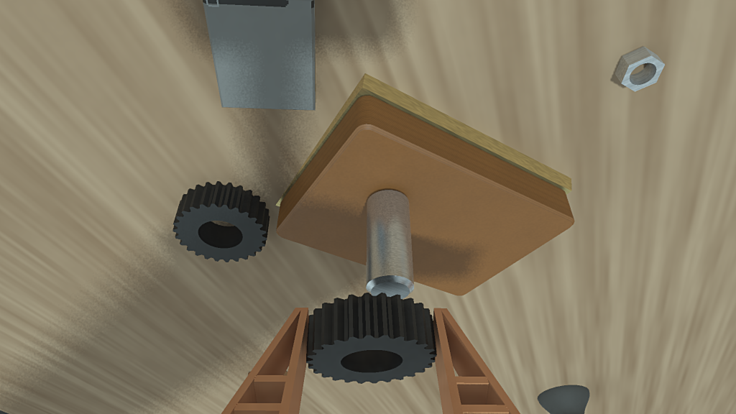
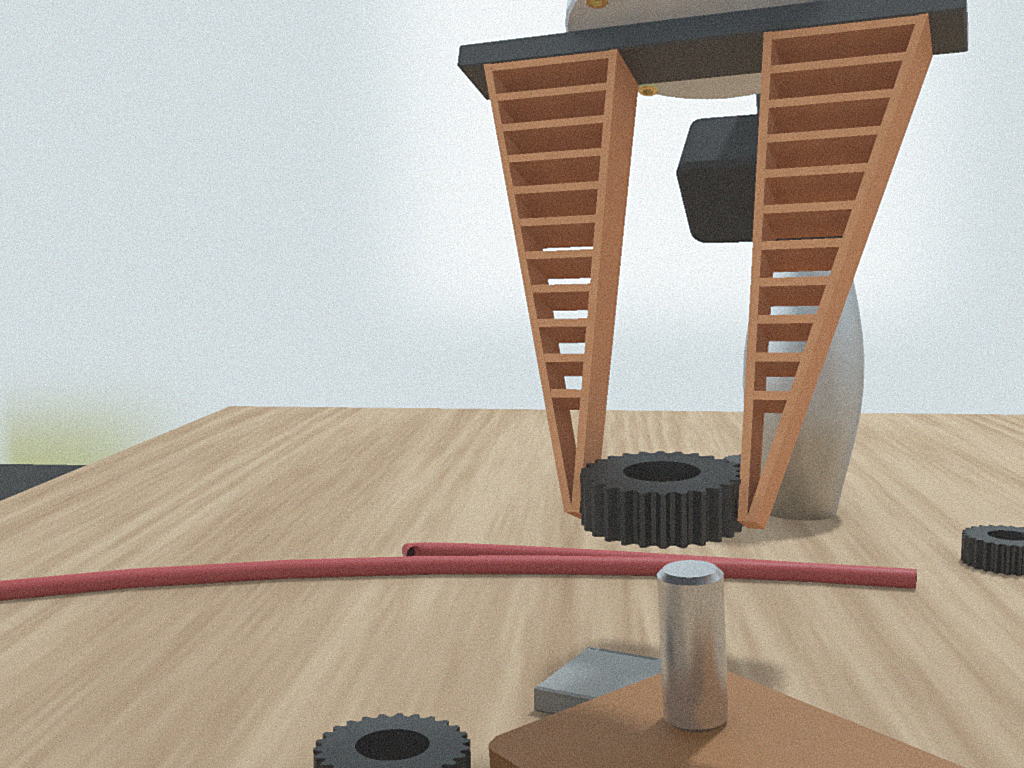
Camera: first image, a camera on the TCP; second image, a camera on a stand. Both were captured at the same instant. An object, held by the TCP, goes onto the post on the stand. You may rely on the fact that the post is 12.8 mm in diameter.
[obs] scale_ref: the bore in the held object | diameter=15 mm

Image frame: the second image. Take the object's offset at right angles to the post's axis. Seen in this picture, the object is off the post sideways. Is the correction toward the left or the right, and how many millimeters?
Toward the right, 5 mm

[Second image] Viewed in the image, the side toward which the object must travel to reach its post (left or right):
Right

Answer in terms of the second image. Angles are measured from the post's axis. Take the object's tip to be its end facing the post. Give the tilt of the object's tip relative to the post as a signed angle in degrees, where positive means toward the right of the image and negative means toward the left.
-2°

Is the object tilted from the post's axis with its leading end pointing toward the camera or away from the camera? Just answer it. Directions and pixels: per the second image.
away

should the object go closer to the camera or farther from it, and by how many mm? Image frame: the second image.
closer to the camera, 2 mm
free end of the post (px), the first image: (390, 291)
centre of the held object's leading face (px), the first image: (370, 322)
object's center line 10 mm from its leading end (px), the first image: (371, 360)
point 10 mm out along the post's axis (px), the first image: (391, 326)
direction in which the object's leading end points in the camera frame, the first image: [-0.03, -0.79, 0.61]
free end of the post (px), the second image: (690, 568)
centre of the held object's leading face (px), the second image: (661, 522)
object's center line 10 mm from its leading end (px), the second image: (661, 472)
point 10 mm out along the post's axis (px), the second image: (688, 518)
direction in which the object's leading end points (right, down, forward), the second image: [0.03, 0.98, 0.19]
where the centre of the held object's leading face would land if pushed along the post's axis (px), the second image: (663, 566)
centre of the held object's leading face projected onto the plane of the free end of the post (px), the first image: (370, 291)
